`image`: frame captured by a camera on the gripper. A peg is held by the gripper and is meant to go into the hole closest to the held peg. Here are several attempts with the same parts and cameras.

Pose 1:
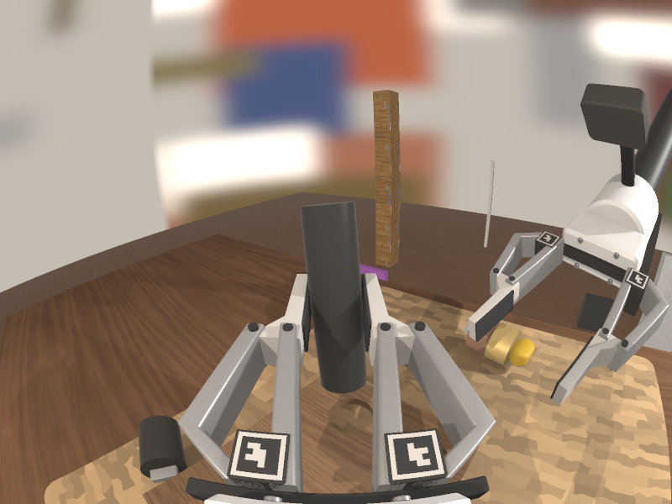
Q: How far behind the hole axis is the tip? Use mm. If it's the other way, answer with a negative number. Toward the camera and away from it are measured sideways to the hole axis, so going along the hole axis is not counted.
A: 1.7
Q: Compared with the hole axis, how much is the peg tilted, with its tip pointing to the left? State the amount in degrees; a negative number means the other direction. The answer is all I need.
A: -3
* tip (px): (343, 379)
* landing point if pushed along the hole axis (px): (345, 412)
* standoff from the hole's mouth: 32.3 mm

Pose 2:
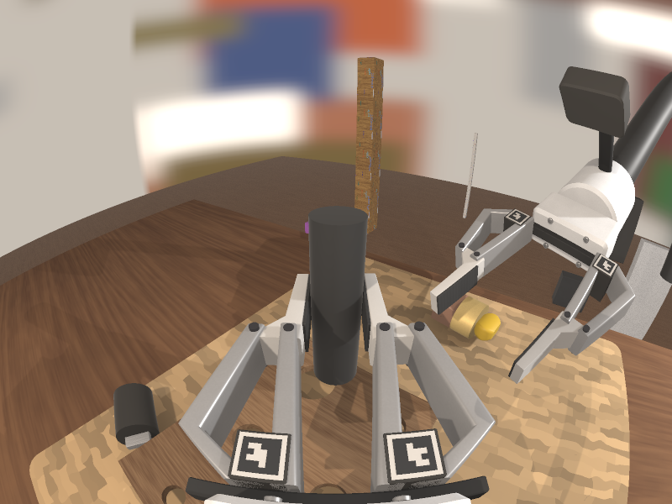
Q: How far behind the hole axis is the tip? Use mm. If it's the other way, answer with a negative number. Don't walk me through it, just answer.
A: -2.7
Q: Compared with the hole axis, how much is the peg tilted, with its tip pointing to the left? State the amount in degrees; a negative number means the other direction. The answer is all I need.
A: 1
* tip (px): (335, 369)
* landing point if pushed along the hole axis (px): (335, 384)
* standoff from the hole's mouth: 16.2 mm

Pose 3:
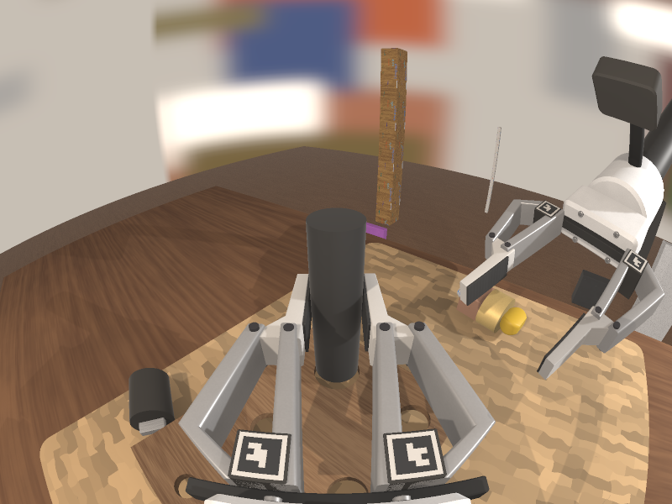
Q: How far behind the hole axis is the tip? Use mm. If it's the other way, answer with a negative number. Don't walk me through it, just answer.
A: 0.0
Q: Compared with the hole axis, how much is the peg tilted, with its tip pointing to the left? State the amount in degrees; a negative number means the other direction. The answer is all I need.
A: 0
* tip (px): (336, 365)
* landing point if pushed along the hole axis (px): (336, 371)
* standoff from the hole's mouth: 5.5 mm

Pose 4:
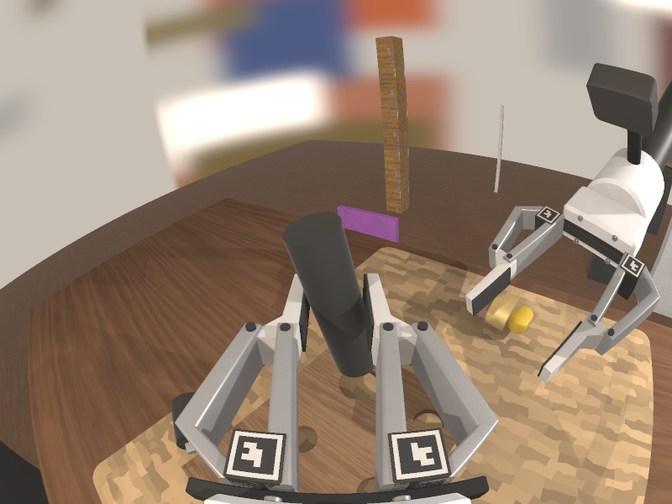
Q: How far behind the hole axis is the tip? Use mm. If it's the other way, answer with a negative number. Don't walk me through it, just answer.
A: -2.3
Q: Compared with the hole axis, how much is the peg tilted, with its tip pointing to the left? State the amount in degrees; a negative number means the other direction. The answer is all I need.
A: -8
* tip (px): (356, 359)
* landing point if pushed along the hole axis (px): (358, 385)
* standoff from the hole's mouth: 30.6 mm

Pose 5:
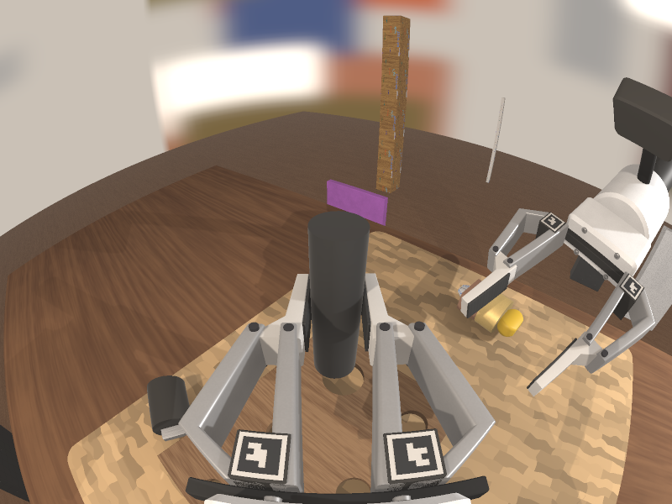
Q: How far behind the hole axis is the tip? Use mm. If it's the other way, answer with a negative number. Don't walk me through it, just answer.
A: 0.3
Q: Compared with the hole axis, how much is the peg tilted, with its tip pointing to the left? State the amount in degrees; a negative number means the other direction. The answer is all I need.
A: 1
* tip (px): (334, 361)
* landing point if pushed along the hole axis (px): (334, 376)
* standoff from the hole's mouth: 20.2 mm

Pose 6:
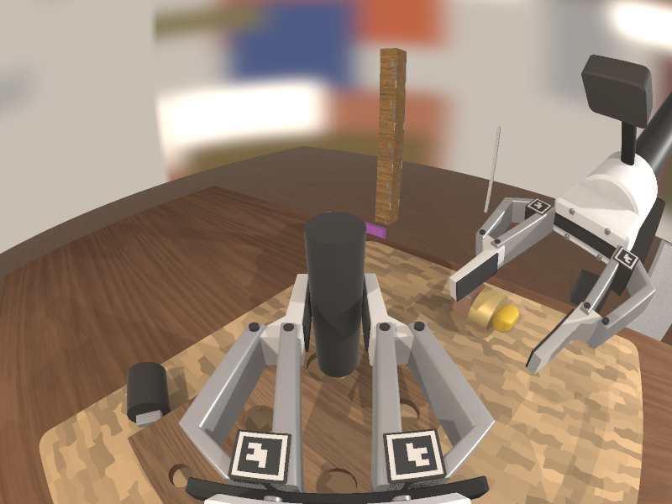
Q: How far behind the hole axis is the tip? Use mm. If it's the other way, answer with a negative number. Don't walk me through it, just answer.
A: 0.1
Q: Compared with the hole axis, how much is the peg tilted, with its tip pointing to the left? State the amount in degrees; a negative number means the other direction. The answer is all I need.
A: -1
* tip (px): (337, 360)
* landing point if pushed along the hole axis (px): (337, 364)
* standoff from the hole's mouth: 5.0 mm

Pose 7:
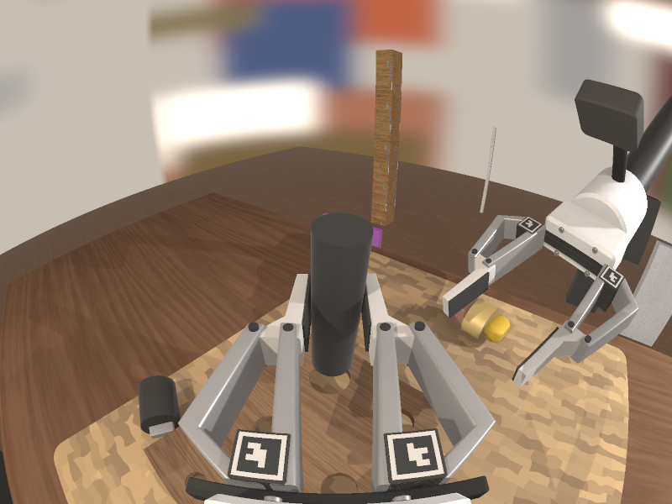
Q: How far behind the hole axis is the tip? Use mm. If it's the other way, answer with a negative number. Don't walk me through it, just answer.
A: -2.1
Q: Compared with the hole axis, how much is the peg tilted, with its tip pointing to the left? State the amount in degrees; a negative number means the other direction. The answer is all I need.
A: 3
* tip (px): (331, 359)
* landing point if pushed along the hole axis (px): (332, 379)
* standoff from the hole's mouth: 23.3 mm

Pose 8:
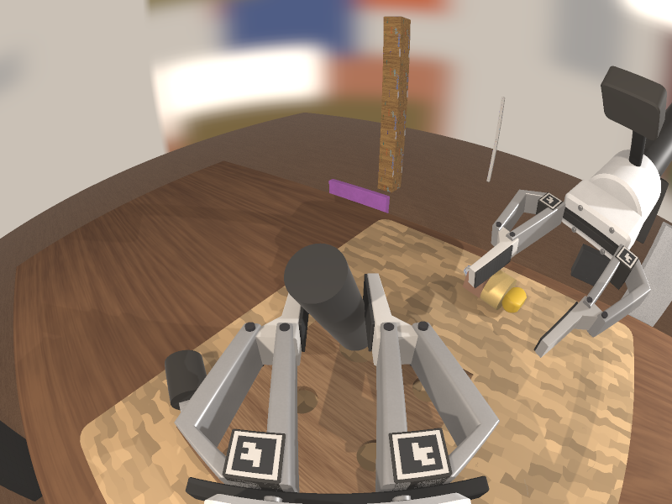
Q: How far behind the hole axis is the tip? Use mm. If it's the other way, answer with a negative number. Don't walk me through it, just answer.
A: 1.5
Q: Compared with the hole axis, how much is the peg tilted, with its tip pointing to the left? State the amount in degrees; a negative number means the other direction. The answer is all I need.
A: -10
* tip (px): (355, 332)
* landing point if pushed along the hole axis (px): (355, 343)
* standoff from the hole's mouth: 13.9 mm
